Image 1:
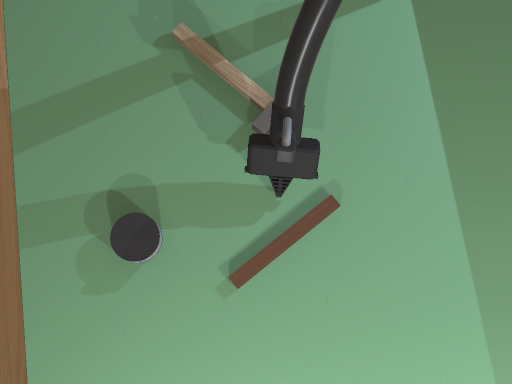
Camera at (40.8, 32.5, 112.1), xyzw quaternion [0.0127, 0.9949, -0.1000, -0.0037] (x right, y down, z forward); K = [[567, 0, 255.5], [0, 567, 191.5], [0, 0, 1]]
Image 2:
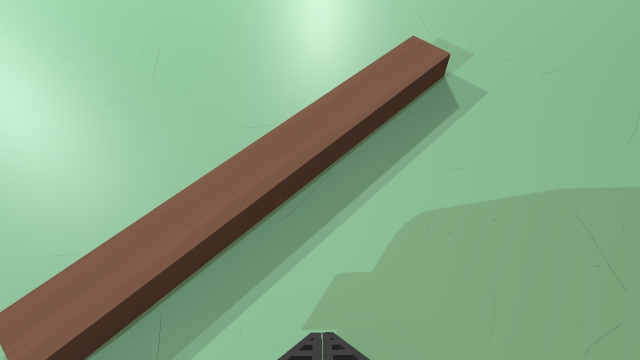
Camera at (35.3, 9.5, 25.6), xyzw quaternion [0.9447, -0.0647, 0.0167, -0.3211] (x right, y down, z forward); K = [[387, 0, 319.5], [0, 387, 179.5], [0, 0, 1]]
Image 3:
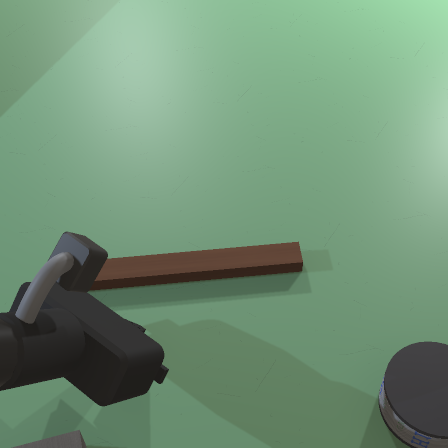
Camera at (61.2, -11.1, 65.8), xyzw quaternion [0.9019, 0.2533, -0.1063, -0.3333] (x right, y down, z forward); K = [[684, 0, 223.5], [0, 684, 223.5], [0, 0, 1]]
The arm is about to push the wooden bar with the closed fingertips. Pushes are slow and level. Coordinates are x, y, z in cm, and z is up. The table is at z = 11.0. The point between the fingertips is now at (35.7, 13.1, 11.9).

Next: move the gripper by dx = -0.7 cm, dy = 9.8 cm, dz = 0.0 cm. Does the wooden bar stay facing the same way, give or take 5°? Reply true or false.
true

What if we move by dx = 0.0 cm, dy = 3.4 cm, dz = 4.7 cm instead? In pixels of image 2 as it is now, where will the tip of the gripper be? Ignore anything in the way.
(305, 179)

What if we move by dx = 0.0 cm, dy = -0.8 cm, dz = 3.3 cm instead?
(325, 337)

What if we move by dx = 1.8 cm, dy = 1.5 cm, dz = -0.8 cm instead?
(362, 299)
